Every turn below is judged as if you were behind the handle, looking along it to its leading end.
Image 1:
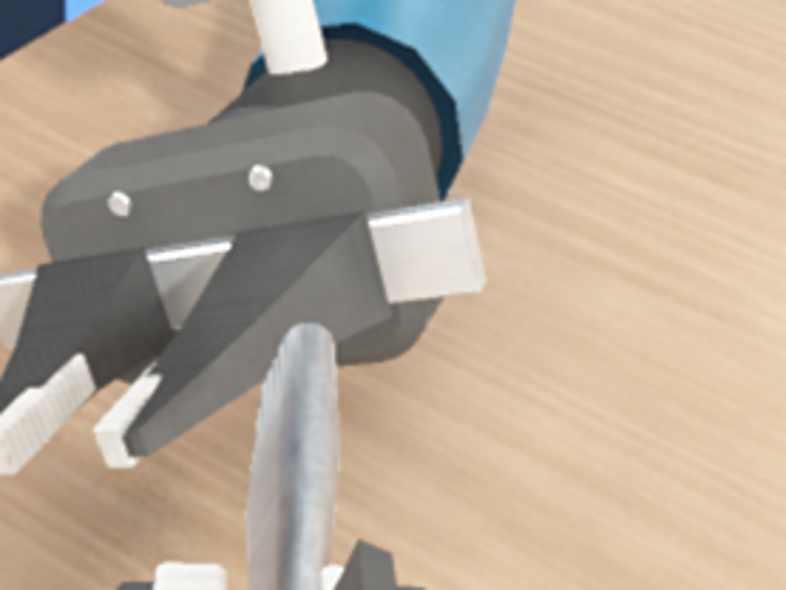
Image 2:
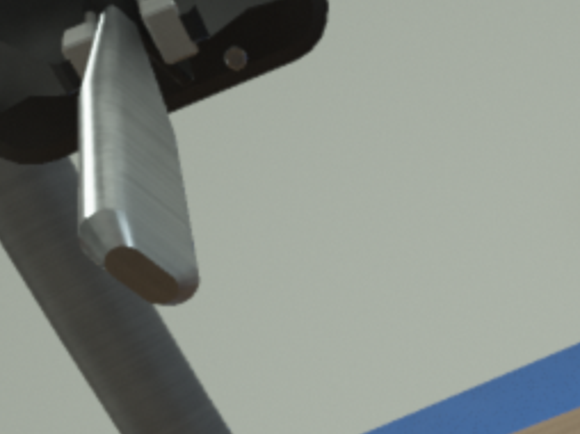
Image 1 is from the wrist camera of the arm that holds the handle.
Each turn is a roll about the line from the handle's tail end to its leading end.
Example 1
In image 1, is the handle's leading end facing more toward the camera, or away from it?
Away
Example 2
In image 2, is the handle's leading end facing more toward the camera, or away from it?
Toward
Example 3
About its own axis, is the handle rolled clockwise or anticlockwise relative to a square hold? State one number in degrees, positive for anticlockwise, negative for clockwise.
-22
